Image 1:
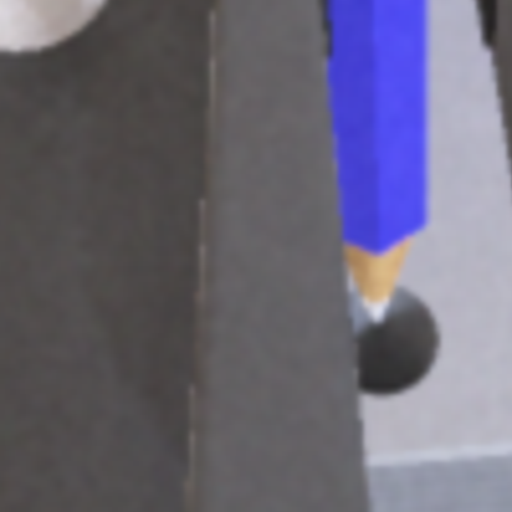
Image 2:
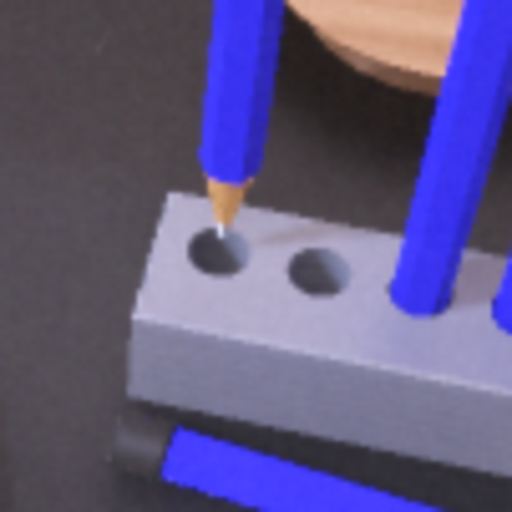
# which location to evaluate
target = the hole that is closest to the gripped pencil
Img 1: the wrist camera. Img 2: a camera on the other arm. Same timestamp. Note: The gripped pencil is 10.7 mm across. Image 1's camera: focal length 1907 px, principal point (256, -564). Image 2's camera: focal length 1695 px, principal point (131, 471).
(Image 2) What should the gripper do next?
It's lined up and straight, so slide it straight in.
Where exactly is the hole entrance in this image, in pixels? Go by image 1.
(380, 338)
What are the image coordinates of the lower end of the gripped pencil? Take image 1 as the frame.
(376, 315)
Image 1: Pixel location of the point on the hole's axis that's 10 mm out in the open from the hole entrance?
(378, 281)
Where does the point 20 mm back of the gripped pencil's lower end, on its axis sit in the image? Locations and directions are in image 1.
(373, 195)
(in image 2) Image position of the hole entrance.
(219, 252)
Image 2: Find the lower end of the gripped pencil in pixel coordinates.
(222, 236)
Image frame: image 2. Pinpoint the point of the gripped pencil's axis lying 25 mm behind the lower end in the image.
(233, 137)
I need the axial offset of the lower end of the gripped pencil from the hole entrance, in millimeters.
4
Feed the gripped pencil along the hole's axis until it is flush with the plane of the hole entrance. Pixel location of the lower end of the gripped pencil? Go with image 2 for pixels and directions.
(220, 250)
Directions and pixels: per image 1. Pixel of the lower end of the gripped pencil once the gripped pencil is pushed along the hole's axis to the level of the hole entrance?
(376, 337)
